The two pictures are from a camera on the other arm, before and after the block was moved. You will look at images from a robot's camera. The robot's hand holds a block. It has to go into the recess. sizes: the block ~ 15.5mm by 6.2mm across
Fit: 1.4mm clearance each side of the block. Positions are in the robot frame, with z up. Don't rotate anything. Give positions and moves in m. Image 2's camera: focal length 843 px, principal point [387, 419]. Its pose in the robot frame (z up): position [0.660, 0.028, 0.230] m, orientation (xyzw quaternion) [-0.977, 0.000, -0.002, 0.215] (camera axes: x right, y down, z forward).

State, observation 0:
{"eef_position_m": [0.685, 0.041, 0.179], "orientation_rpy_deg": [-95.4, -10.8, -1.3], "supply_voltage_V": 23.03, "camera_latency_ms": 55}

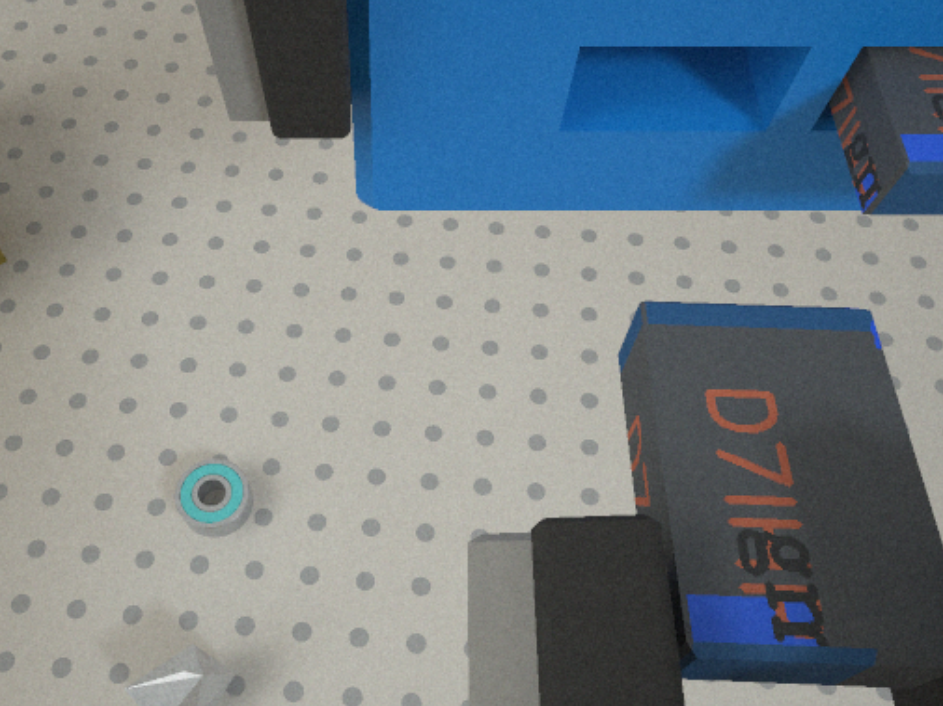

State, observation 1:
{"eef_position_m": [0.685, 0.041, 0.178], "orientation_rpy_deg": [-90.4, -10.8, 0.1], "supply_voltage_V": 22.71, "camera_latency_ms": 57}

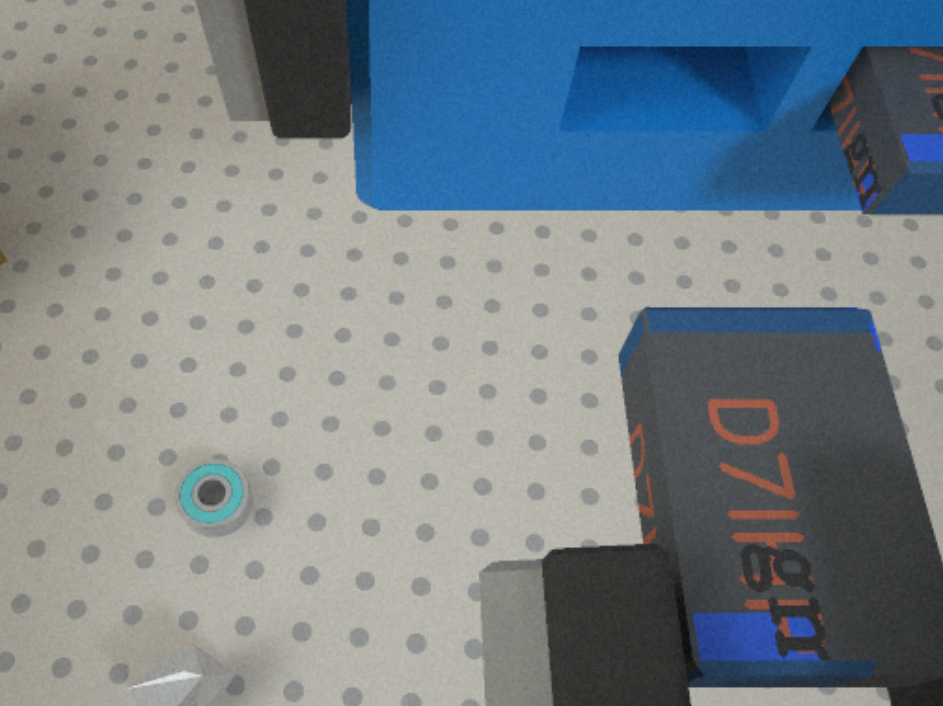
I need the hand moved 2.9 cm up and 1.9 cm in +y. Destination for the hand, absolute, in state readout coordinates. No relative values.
[0.685, 0.060, 0.207]
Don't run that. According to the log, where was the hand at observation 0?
[0.685, 0.041, 0.179]
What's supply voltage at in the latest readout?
22.71 V
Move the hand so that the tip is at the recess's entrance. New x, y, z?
[0.684, 0.064, 0.177]
